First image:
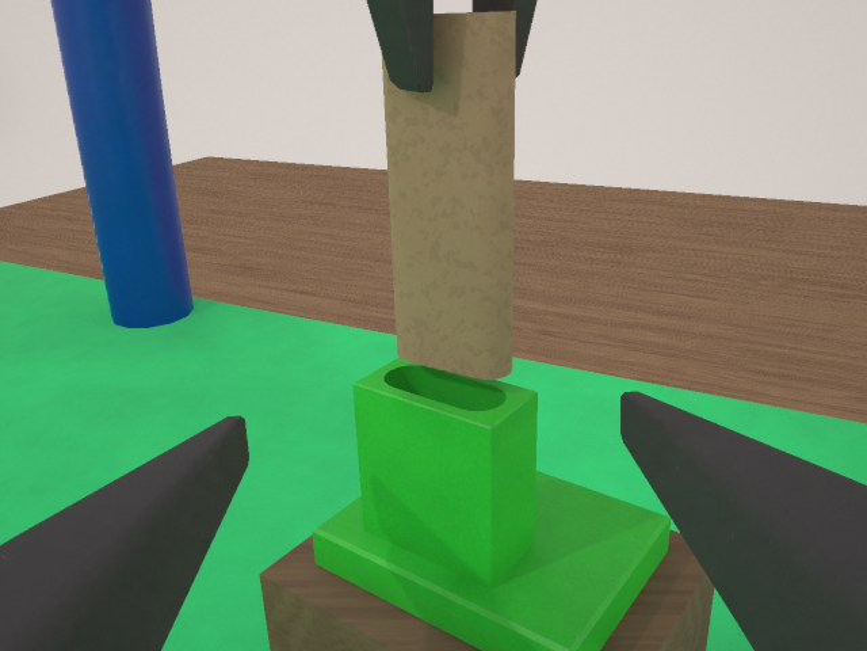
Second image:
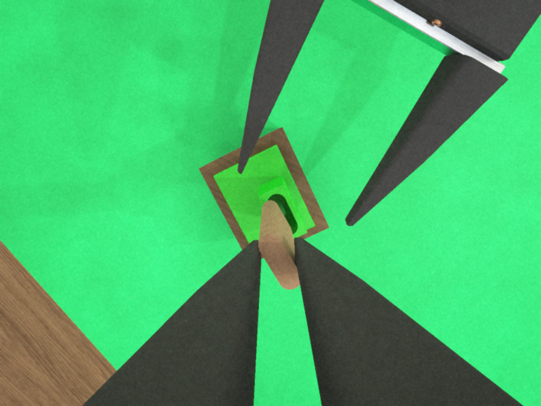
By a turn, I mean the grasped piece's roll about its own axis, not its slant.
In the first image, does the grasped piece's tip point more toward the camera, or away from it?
away
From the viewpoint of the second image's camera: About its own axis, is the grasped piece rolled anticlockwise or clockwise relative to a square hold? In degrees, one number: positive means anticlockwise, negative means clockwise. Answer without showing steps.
26
